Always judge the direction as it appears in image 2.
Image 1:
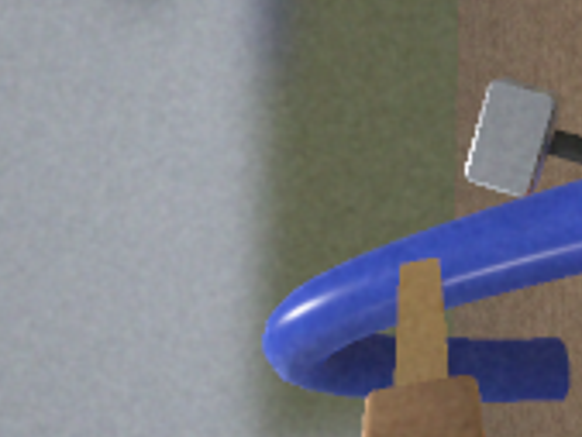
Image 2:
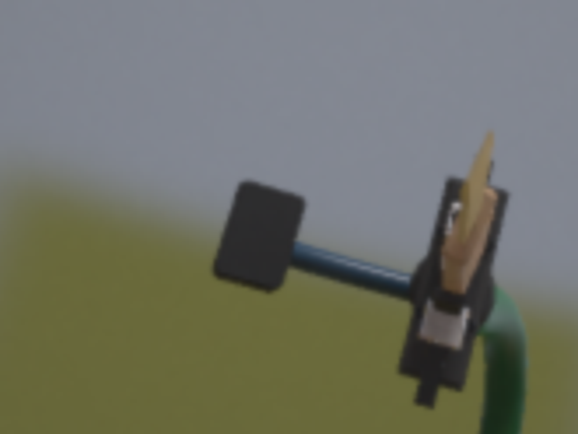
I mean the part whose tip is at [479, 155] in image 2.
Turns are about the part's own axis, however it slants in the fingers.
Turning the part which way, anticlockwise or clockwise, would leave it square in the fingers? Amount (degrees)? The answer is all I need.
Anticlockwise, 11°
